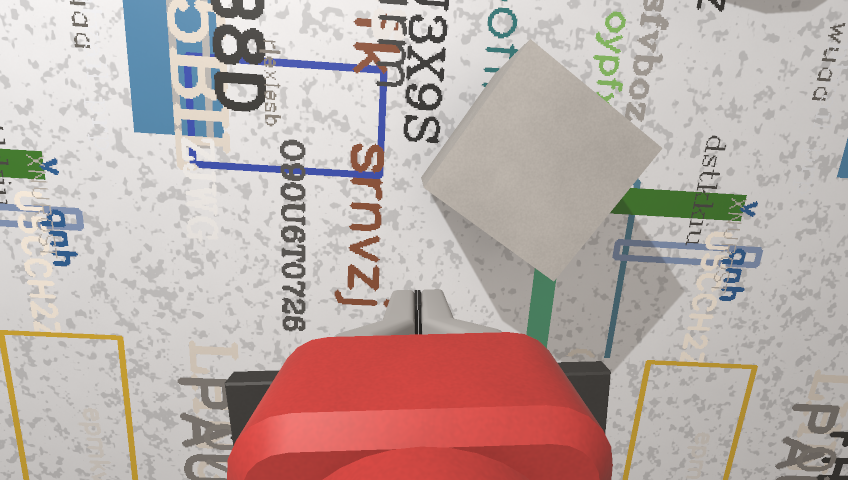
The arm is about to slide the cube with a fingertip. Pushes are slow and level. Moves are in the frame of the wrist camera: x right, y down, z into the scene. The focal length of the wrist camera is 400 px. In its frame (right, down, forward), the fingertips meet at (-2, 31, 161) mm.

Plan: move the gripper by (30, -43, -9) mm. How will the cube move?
It slides along with almost no turn.

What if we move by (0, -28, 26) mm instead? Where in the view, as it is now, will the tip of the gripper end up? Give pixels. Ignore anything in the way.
(418, 245)

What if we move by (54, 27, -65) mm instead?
(640, 479)
